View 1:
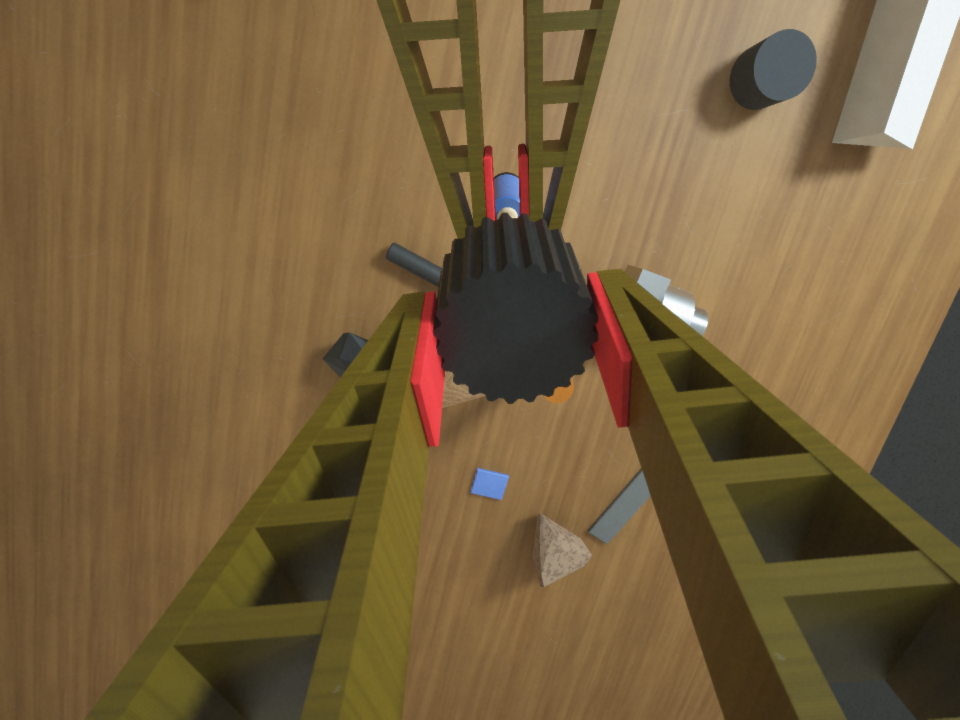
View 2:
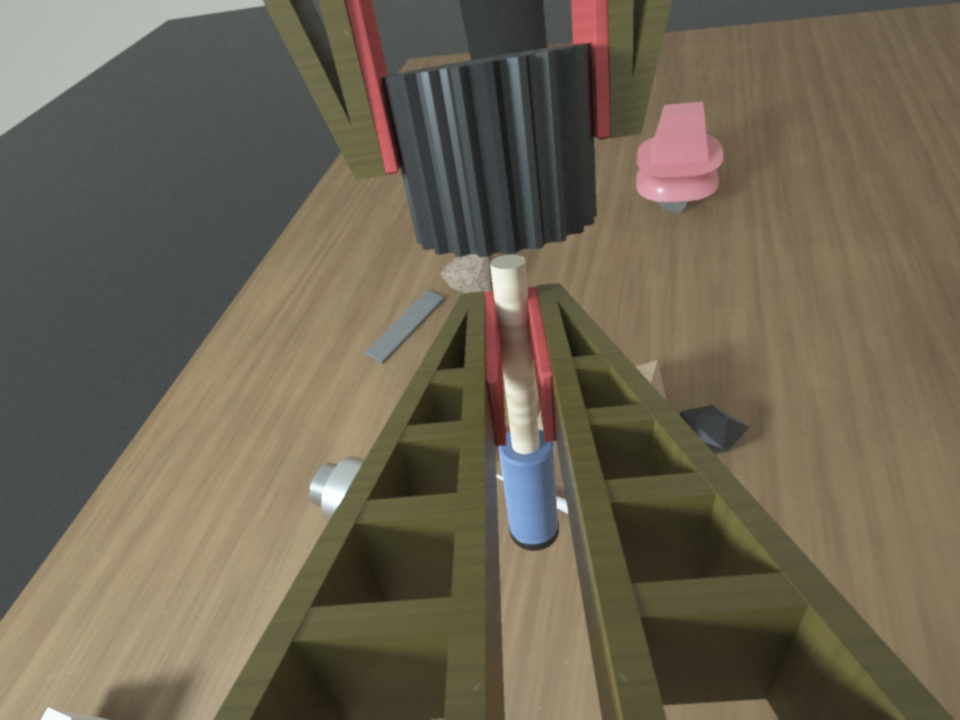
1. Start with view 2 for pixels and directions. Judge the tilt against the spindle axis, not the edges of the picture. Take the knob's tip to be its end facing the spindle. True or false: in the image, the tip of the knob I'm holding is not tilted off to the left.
True
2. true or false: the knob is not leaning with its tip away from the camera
true
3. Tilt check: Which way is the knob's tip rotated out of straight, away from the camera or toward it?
The tip is rotated 3° toward the camera.
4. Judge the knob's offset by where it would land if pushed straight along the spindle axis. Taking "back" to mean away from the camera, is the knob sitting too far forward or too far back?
too far forward
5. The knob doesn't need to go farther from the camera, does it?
Yes, it does.
